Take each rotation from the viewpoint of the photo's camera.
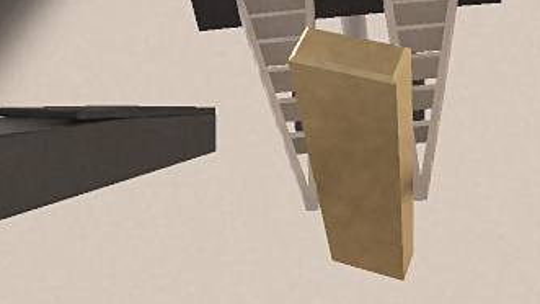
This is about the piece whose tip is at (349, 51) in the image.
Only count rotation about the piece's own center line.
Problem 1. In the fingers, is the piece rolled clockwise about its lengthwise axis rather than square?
Yes

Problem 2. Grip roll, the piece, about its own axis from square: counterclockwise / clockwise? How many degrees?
Clockwise, 24 deg
